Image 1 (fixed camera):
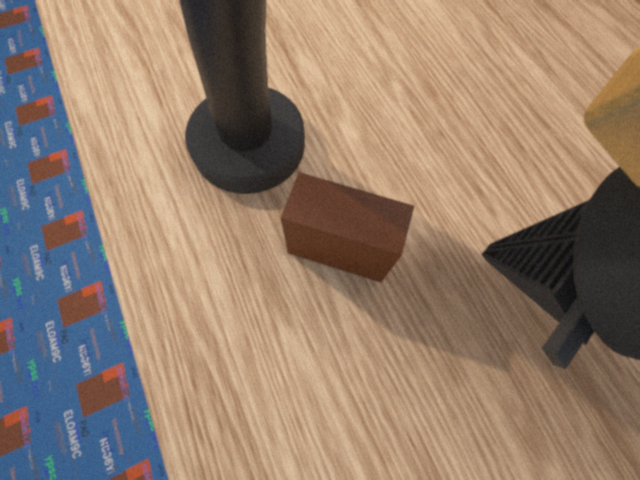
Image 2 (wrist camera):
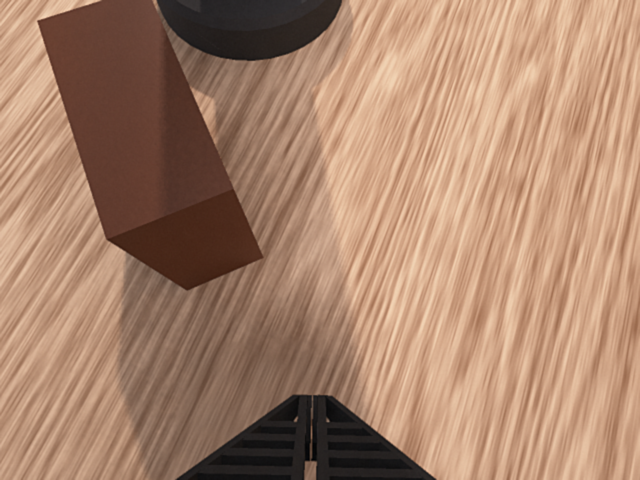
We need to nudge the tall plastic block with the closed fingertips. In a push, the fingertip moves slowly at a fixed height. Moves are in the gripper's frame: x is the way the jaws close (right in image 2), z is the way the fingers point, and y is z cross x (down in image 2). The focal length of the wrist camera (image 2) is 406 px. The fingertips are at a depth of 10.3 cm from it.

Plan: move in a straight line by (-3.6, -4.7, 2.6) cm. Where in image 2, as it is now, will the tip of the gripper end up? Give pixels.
(196, 205)

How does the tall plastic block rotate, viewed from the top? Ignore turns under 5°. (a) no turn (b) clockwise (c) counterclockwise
a
